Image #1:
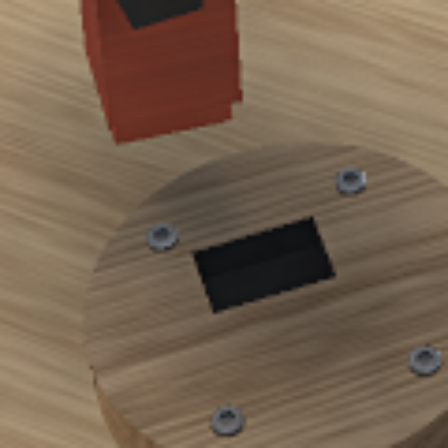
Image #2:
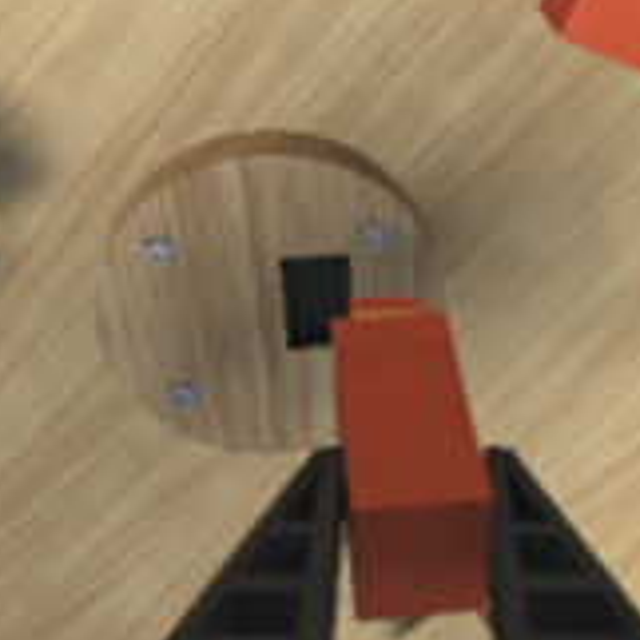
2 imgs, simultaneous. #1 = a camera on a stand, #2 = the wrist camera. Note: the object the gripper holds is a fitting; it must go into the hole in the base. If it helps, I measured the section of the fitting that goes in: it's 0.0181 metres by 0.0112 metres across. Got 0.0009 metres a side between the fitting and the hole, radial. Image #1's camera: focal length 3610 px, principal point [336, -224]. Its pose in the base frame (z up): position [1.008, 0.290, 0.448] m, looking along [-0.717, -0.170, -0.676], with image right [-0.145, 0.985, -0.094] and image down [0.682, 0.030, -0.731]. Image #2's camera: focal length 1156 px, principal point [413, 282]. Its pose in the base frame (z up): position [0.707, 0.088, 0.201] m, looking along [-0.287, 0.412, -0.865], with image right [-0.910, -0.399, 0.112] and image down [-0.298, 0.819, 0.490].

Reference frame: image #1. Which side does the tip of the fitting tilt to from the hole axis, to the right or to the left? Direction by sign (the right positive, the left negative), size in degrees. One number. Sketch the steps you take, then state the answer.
Tip at [165, 108]
10 mm back along its center line: [161, 61]
If it were straight, that would be at [157, 63]
The difference has a component of 4.7 px to the right
At about 6.72 px/mm, that's 4.7 / 6.72 = 0.7 mm
Its tail end leans asin(0.7 / 10) = 4° that way, so its tip points to the left
Answer: -4
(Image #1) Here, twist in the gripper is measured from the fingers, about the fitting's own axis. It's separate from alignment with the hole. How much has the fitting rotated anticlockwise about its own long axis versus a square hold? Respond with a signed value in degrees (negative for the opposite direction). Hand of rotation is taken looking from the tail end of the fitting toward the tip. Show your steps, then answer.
Across its tip, its midline runs from [110, 120] to [221, 96]
Square in the fingers, that would run from [110, 120] to [221, 95]
So it's rolled about 1° clockwise
Answer: -1
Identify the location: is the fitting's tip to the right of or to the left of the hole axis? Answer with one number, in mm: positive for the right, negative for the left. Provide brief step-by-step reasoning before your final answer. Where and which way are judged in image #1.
Tip at [165, 108], hole at [263, 264]
Gap along the axis ≈ 29.5 mm
Pushed straight in, it lands at [189, 234]
Its miss has a component of 67.5 px to the left
Scale that way ≈ 6.44 px/mm
Offset = 67.5 / 6.44 = 10.5 mm
Answer: -10.5
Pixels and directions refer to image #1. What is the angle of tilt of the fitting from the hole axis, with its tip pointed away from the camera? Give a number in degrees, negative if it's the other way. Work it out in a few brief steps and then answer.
Tip at [165, 108]
10 mm back along its center line: [161, 61]
If it were straight, that would be at [157, 63]
The difference has a component of 0.7 px further from the camera
At about 4.88 px/mm, that's 0.7 / 4.88 = 0.1 mm
Its tail end leans asin(0.1 / 10) = 1° that way, so its tip points nearer to the camera
Answer: -1
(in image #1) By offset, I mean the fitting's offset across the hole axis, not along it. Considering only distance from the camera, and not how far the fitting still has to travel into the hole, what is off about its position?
It is too far from the camera
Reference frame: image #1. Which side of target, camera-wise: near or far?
Far.
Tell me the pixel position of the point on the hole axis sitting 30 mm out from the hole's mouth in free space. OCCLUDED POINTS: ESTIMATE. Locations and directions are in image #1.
[241, 136]
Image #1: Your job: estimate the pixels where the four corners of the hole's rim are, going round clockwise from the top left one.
[191, 252], [312, 216], [336, 276], [213, 314]
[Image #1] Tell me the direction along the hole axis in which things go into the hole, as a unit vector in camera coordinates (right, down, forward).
[0.09, 0.73, 0.68]
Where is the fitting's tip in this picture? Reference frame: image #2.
[384, 341]
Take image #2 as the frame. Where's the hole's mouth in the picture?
[317, 302]
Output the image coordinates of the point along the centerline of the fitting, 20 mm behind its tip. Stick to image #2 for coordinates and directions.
[398, 422]
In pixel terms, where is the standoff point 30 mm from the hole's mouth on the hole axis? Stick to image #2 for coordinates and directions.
[325, 395]
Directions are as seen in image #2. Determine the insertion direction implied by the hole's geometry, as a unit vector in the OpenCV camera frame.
[-0.11, -0.49, 0.86]
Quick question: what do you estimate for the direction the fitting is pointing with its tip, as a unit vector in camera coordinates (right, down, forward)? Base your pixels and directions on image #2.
[-0.12, -0.55, 0.83]
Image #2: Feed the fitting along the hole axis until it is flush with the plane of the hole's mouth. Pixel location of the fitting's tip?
[370, 254]
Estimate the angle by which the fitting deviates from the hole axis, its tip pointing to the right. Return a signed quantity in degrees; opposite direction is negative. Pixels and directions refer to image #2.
0
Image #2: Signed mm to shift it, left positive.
10.6 mm
